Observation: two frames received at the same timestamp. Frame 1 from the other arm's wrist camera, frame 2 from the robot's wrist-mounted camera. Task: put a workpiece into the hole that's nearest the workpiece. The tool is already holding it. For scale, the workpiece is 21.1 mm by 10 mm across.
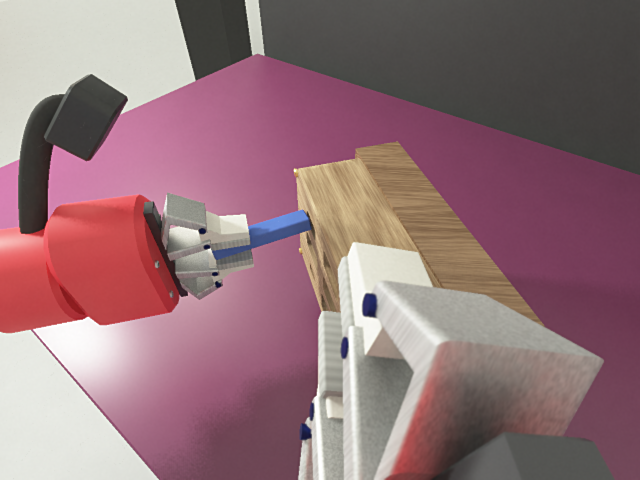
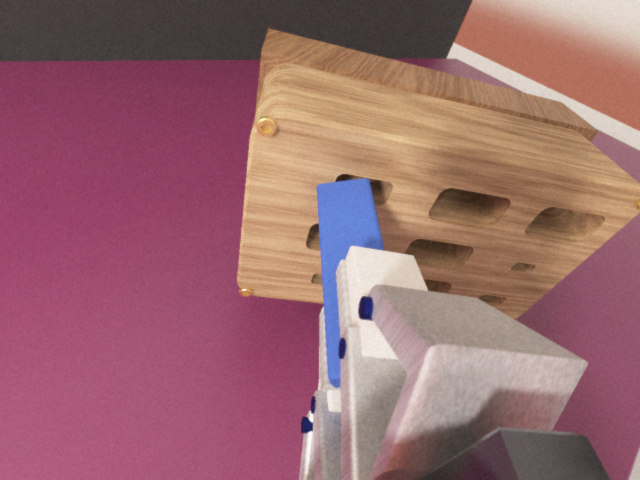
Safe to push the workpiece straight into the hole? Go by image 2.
Not yet. Swing the workpiece's rear end 6 deg towards the camera, pivoting on its leading end. Twist it 20 deg clockwise, as seen from its rear end. Move the workpiece 7.4 mm right and 3.0 mm away from the camera. Then guide it straight in.
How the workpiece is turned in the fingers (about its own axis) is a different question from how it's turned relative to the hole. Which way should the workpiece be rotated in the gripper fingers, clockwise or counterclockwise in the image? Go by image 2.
Clockwise
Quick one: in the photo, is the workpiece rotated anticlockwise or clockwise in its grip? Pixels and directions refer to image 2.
It's rotated anticlockwise in its grip.
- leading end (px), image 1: (307, 219)
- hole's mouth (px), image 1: (311, 225)
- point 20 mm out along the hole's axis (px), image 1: (285, 231)
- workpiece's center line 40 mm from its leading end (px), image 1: (257, 234)
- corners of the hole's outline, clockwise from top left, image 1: (307, 209), (315, 230), (315, 242), (307, 220)
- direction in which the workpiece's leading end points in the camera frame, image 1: [0.94, -0.31, 0.14]
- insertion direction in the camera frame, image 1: [0.96, -0.21, 0.19]
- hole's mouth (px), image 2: (362, 190)
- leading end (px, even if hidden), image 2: (343, 188)
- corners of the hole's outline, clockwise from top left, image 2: (338, 172), (395, 182), (384, 207), (330, 197)
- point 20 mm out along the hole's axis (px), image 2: (368, 223)
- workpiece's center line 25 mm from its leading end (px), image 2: (349, 236)
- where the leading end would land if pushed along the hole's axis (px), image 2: (343, 187)
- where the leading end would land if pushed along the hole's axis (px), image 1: (308, 218)
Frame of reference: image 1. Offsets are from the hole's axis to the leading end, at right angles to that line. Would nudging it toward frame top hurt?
Yes
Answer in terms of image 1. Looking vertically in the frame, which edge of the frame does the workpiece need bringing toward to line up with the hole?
The bottom edge
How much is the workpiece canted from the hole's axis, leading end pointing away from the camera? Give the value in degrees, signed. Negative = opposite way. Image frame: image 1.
-2
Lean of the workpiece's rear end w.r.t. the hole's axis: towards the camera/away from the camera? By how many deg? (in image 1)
away, 2 deg
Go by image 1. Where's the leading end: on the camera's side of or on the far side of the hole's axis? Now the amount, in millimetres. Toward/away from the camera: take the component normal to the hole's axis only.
far side, 5.7 mm
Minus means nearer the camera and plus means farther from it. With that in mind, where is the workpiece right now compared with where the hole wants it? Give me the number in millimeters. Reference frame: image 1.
+5.7 mm
